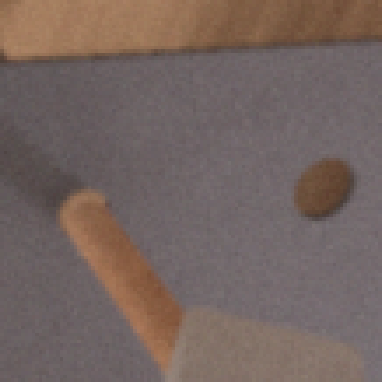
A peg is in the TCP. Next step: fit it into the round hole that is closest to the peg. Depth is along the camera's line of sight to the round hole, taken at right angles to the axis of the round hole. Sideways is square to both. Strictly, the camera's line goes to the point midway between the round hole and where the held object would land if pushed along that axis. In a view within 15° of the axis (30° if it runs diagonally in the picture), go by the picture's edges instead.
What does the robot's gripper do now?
It's lined up and straight, so push it straight in.
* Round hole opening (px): [84, 215]
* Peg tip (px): [88, 221]
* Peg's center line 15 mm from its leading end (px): [130, 279]
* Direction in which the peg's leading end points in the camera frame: [-0.43, -0.51, 0.75]
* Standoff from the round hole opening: 2 mm
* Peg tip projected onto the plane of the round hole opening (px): [84, 215]
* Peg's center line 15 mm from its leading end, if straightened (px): [130, 280]
